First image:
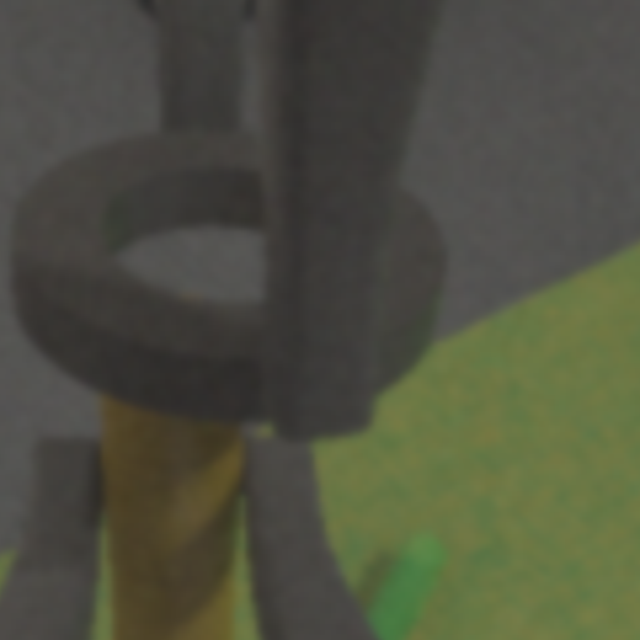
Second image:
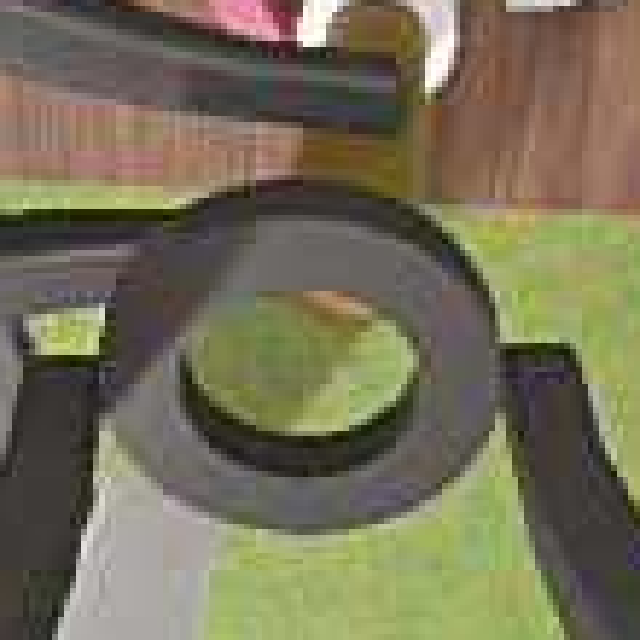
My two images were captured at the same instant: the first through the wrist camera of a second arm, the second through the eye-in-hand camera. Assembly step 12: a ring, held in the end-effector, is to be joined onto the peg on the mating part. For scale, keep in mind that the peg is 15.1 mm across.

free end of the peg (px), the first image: (171, 331)
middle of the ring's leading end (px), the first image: (225, 292)
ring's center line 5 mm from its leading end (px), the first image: (229, 248)
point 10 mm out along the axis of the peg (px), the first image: (171, 250)
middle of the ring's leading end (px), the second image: (301, 345)
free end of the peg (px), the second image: (341, 273)
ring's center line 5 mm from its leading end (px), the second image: (299, 375)
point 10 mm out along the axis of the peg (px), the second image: (334, 325)
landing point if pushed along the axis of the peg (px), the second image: (307, 308)
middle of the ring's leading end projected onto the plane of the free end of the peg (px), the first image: (223, 349)

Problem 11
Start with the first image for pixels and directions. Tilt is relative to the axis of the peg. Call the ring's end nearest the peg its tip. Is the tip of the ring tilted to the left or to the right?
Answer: The tip is tilted to the left.

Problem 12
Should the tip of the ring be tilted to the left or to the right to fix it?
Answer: The tip should be tilted to the right.

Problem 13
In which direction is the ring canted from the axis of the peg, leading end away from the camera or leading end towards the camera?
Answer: towards

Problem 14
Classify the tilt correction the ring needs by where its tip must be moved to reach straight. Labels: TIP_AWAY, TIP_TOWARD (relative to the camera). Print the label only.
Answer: TIP_AWAY

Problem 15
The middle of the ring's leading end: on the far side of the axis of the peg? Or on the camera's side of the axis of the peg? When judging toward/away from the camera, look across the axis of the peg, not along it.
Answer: camera's side

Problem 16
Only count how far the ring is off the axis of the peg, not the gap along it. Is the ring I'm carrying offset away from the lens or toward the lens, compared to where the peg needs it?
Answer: It's offset toward the lens.
